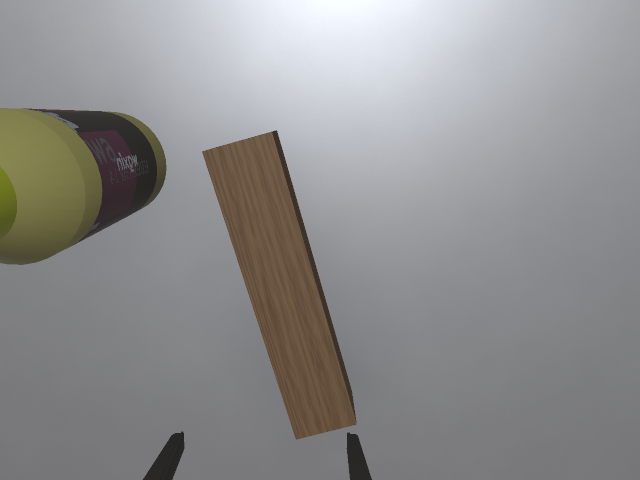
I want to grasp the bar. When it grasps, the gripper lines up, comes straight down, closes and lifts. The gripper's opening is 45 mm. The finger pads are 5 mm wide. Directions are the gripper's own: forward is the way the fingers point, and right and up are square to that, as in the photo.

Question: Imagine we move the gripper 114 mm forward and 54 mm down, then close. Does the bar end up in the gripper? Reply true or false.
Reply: false

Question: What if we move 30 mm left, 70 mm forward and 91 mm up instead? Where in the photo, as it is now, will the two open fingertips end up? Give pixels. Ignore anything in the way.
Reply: (138, 104) and (260, 105)
